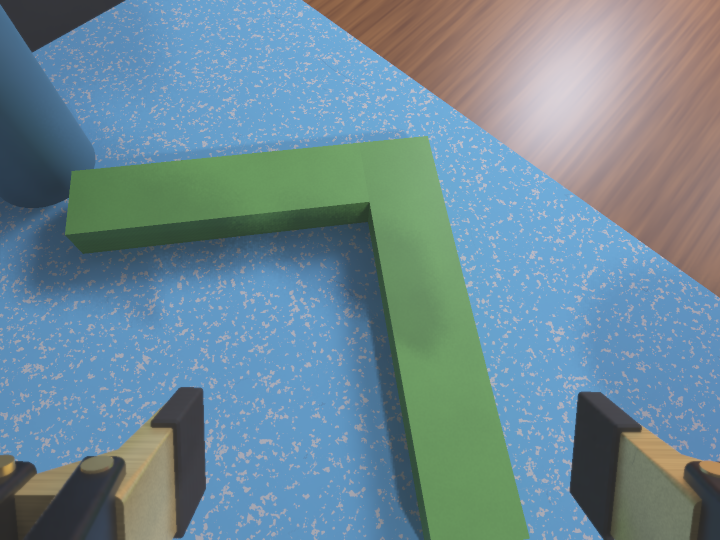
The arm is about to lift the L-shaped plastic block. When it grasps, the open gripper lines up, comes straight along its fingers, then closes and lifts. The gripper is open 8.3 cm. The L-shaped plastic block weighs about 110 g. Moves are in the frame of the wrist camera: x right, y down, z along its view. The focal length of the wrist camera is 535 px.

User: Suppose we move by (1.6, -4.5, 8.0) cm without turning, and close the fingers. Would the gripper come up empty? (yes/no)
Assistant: no
